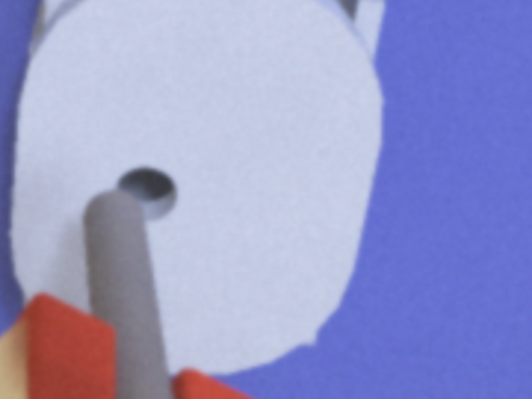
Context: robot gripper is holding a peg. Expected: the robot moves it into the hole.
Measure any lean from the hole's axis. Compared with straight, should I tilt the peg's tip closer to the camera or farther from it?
Closer to the camera.
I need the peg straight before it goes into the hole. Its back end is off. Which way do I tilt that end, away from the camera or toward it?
Away from the camera.
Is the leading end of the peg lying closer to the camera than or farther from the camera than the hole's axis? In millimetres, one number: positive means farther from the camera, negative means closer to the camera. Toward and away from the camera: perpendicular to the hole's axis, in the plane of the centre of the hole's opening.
-7.8
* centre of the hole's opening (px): (145, 194)
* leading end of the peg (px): (113, 217)
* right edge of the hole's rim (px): (177, 196)
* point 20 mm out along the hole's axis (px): (141, 287)
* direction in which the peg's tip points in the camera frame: [-0.06, -0.46, 0.89]
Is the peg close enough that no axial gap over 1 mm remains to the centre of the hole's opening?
no
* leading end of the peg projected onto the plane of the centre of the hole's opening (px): (119, 136)
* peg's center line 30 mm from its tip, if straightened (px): (101, 385)
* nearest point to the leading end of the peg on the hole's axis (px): (142, 278)
